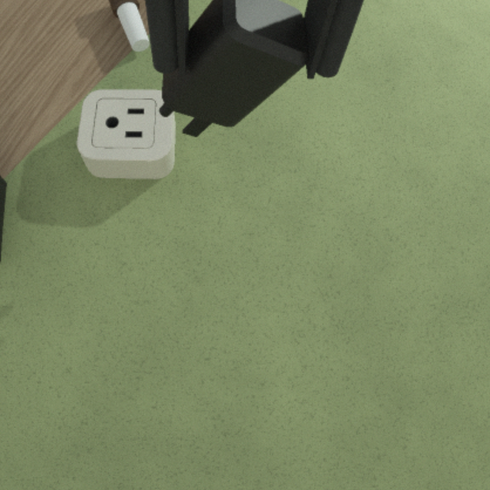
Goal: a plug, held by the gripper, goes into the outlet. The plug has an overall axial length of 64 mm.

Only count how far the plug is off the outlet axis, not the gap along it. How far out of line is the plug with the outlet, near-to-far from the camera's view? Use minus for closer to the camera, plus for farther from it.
-24.1 mm
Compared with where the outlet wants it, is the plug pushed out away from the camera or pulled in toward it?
Pulled in
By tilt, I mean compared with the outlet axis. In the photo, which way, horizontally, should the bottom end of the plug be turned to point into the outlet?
Right
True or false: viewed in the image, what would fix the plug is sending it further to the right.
False
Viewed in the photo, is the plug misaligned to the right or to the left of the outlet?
Right
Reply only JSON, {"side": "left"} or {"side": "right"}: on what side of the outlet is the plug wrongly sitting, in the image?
{"side": "right"}
